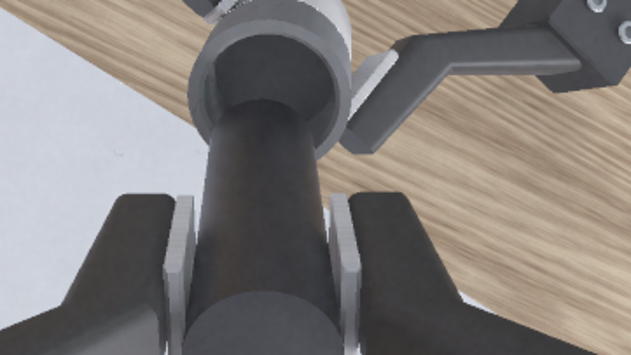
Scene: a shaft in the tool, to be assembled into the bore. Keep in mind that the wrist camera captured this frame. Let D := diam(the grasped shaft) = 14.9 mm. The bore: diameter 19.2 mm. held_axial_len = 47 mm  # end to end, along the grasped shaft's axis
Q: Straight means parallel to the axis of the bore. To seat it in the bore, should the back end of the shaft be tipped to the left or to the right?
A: left
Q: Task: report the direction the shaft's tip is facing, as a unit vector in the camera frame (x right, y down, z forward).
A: [-0.01, -0.37, 0.93]
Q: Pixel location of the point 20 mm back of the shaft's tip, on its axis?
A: [262, 216]
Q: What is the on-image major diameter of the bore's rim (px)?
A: 133
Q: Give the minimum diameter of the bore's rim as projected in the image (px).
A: 123
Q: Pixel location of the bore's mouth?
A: [268, 99]
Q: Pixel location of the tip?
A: [261, 147]
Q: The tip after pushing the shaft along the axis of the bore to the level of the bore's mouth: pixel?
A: [263, 138]
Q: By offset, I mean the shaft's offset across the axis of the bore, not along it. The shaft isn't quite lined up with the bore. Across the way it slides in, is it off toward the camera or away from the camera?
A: away
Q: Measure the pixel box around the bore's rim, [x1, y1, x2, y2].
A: [202, 35, 335, 159]
